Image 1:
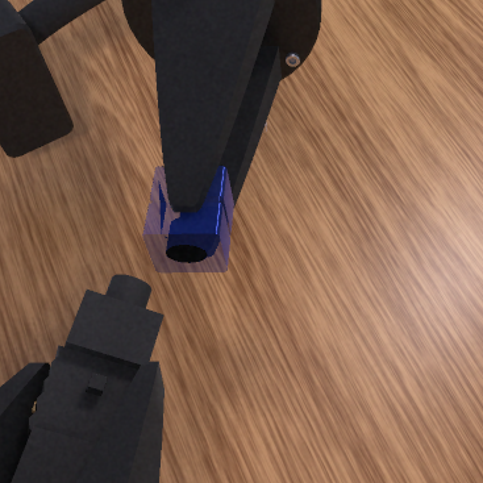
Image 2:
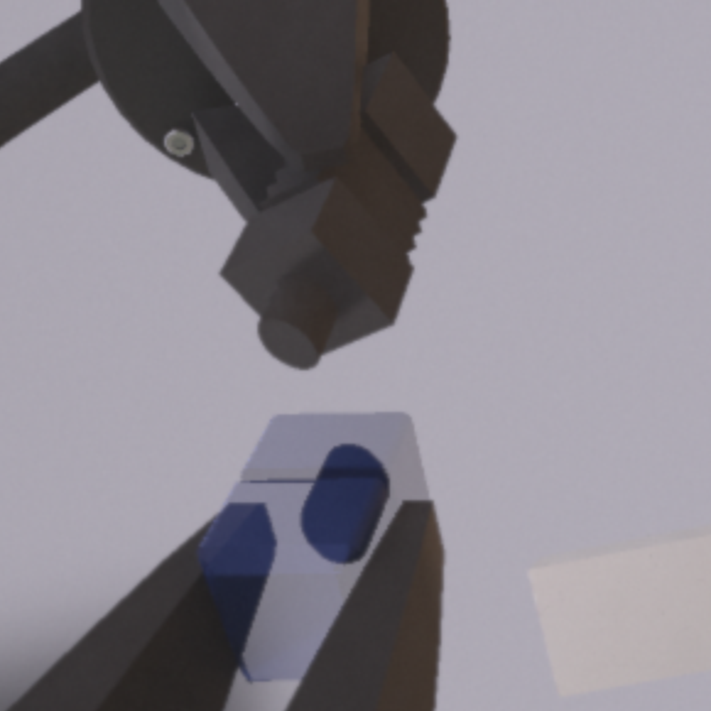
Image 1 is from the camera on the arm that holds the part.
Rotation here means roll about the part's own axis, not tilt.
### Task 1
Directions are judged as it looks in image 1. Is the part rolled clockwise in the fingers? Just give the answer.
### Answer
Yes

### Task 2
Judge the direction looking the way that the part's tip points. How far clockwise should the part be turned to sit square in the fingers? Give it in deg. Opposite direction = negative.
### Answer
-25

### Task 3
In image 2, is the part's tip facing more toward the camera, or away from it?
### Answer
Toward

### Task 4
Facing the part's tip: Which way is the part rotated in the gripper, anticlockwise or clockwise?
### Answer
Anticlockwise
